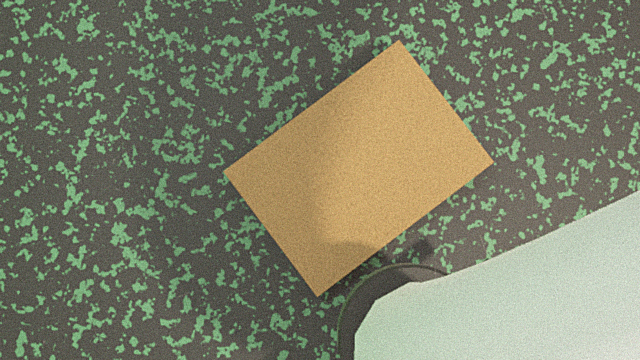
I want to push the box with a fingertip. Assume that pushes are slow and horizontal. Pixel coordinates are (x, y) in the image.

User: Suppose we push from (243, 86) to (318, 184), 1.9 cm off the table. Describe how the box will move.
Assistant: It slides, and turns counterclockwise by about 20° (seen from above).
